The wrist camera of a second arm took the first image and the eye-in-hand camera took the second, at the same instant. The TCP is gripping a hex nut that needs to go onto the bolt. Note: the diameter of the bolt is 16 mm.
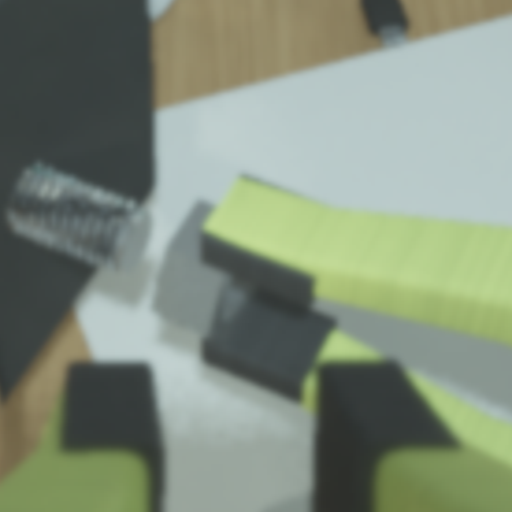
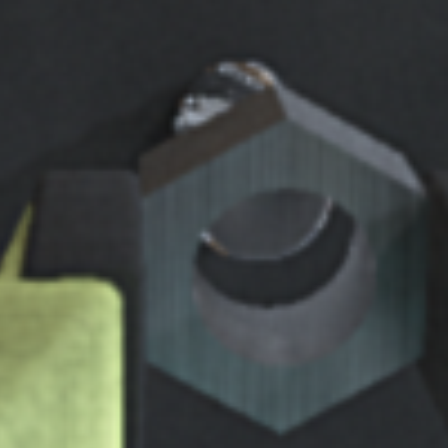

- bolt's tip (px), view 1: (137, 243)
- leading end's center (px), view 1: (182, 260)
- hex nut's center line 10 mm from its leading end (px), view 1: (224, 277)
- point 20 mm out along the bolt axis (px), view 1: (220, 276)
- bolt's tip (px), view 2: (259, 192)
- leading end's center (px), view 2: (269, 227)
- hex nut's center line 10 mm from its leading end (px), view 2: (280, 263)
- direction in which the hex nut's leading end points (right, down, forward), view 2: [-0.05, -0.15, 0.99]
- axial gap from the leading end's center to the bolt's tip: 10.7 mm
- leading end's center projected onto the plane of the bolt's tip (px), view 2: (259, 194)
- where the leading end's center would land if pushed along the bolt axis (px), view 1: (138, 242)
